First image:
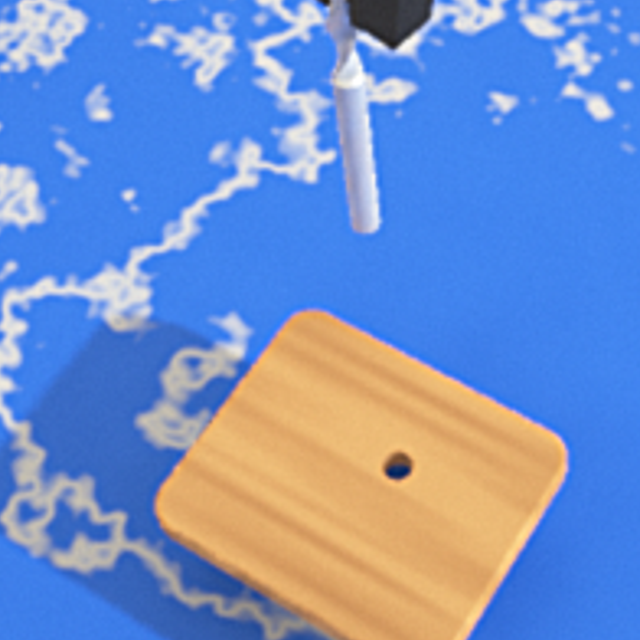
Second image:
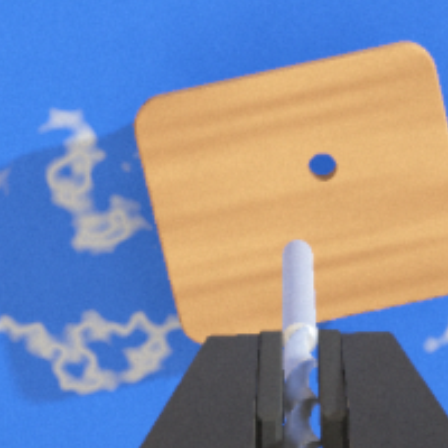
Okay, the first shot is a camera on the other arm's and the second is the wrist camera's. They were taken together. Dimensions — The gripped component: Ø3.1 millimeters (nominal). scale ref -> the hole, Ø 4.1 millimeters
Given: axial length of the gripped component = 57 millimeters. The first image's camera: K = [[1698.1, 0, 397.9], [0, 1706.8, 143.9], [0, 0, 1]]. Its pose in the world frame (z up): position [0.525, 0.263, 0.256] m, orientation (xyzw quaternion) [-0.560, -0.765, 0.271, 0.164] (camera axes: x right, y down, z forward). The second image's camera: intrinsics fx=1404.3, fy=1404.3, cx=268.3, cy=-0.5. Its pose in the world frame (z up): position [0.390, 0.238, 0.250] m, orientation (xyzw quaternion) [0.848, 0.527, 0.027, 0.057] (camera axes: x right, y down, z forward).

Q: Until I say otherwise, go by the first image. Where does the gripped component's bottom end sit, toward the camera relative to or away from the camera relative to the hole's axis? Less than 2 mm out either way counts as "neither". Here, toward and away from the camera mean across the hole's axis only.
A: Away

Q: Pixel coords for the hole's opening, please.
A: (397, 465)

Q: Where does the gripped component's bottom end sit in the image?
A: (365, 223)

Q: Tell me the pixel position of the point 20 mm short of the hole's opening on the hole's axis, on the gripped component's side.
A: (388, 390)

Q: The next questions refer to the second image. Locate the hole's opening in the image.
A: (322, 167)

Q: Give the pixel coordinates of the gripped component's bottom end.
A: (297, 253)

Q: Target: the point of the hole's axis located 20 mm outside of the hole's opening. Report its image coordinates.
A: (326, 205)

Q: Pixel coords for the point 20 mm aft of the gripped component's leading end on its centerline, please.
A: (298, 319)

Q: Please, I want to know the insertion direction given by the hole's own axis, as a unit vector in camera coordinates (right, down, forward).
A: [0.01, -0.12, 0.99]

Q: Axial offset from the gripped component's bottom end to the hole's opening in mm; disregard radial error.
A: 48.4 mm

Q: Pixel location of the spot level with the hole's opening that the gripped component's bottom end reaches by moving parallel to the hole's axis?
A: (295, 148)

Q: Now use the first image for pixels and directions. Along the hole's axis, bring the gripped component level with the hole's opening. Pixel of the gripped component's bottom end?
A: (391, 433)

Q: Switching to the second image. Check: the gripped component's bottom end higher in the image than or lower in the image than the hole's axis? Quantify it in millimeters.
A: 2.7 mm higher

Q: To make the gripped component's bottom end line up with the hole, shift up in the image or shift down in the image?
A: Down
